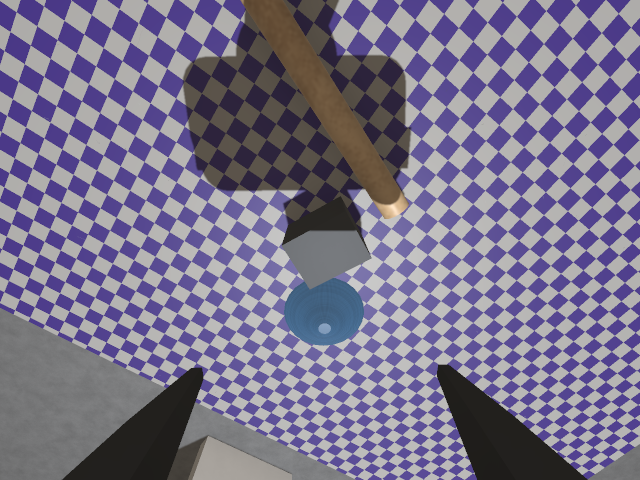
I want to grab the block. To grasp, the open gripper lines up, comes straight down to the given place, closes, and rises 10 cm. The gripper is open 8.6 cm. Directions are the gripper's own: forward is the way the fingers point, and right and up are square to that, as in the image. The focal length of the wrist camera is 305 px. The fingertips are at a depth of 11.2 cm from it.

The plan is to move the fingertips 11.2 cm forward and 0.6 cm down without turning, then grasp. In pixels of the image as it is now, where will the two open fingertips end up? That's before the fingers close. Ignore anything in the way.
(259, 262) and (378, 261)

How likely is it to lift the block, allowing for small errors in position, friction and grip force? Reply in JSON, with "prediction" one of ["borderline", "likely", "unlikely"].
{"prediction": "unlikely"}

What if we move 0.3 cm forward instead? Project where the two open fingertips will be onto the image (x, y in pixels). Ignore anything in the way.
(206, 365) and (434, 362)

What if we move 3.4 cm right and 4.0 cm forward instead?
(301, 310) and (476, 307)

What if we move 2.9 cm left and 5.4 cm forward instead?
(183, 297) and (345, 295)
